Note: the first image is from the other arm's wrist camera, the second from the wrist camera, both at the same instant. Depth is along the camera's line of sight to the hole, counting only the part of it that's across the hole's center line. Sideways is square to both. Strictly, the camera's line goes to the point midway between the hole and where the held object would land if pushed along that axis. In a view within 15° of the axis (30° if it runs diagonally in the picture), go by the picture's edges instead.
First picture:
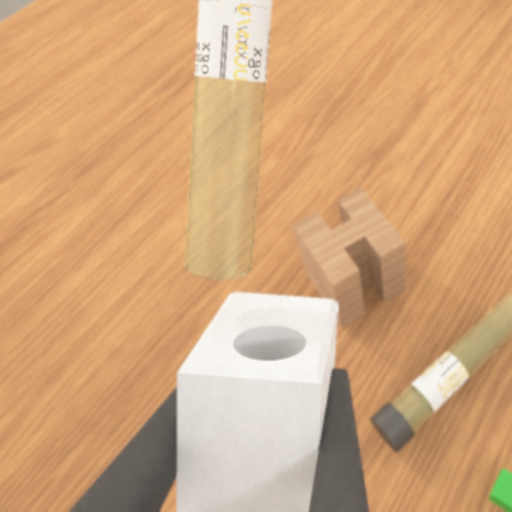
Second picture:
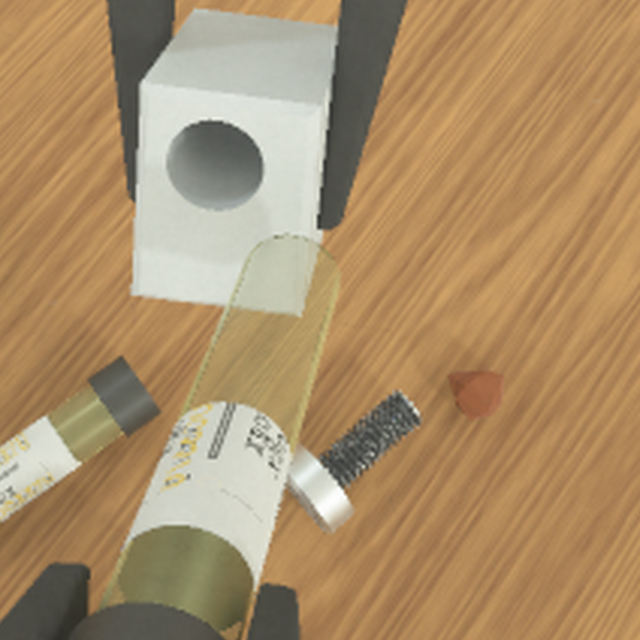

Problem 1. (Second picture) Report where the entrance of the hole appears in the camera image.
(215, 165)

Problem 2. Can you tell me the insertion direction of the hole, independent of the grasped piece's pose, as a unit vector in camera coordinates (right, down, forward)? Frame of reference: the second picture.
[0.04, -0.36, 0.93]

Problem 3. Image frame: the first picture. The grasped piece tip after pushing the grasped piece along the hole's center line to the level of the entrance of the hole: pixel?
(217, 313)

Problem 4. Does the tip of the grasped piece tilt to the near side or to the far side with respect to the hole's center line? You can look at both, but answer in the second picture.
Near side

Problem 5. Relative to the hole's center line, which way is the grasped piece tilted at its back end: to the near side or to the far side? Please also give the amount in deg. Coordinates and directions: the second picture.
2° to the far side

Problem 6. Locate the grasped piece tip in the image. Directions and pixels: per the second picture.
(292, 275)

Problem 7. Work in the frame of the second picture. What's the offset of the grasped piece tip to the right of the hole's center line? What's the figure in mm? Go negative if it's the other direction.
17.5

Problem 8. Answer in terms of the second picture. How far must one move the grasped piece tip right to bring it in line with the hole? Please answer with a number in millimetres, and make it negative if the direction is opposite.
-17.5

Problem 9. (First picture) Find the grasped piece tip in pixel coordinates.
(218, 270)

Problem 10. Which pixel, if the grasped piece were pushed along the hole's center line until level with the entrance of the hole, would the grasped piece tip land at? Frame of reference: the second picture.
(301, 243)

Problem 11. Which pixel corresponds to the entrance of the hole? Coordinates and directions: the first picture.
(270, 342)

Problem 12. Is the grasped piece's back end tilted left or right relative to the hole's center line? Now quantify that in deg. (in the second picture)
1° left

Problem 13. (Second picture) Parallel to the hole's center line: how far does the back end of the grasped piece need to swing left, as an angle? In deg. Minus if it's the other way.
-1

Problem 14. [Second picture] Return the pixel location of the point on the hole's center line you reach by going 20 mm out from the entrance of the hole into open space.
(188, 219)

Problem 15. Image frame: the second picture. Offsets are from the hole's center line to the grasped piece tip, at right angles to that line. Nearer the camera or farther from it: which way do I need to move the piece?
Nearer the camera.

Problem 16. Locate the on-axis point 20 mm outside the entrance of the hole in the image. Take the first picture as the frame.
(273, 255)

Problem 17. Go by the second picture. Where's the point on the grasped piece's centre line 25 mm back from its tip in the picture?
(261, 364)

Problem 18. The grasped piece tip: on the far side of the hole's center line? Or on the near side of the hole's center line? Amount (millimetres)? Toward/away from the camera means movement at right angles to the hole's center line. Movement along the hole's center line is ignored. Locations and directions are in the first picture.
15.0 mm to the far side

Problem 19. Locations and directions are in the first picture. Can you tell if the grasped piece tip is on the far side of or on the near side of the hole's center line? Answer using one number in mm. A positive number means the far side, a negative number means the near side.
15.0
